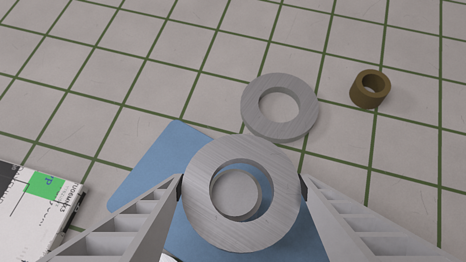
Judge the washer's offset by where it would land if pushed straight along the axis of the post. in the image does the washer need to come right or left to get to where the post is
left
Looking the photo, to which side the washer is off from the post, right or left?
Right
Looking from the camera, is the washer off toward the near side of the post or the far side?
Near side
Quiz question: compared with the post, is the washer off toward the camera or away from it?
Toward it
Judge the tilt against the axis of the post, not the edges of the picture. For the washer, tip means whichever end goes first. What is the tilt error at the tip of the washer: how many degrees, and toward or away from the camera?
4° away from the camera
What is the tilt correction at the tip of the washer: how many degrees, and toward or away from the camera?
4° toward the camera
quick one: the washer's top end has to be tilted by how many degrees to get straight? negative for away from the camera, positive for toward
-4°
